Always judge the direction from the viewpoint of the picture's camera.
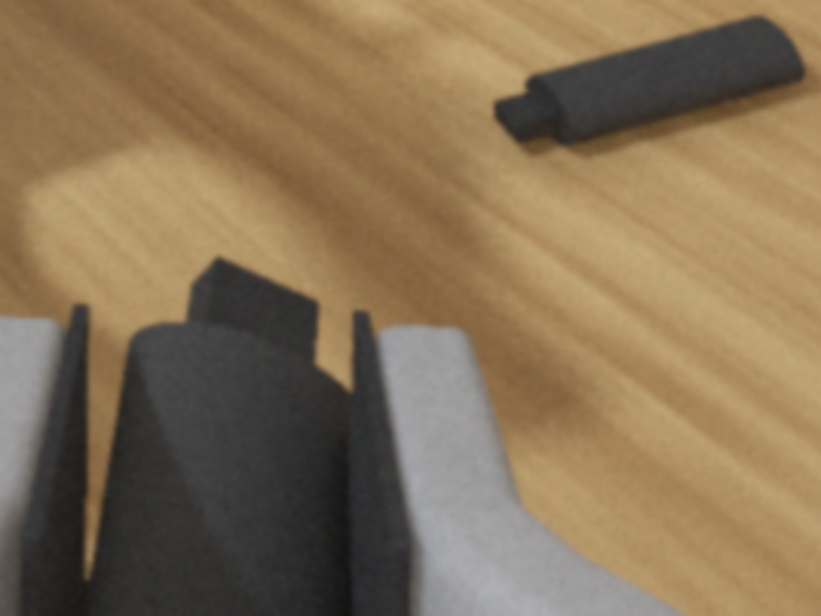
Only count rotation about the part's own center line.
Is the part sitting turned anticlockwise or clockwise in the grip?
Clockwise
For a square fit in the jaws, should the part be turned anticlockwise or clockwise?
Anticlockwise
